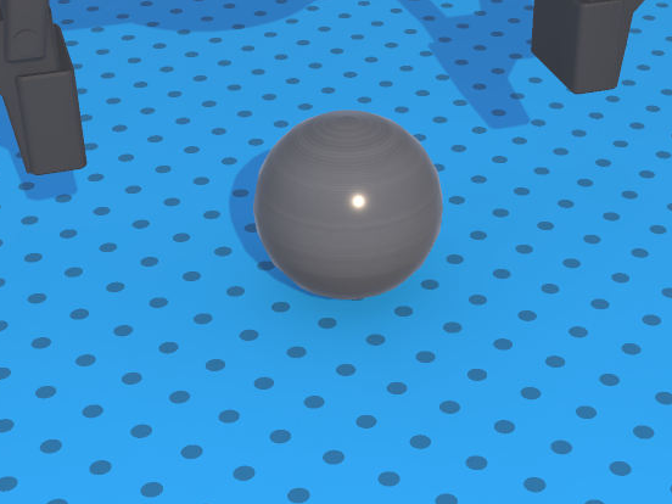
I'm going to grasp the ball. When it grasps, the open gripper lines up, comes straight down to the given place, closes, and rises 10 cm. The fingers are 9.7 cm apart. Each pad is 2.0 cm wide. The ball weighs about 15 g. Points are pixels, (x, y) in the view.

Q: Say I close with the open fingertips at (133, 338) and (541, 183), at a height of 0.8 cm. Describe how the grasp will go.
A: It's held firmly, and lifts cleanly.
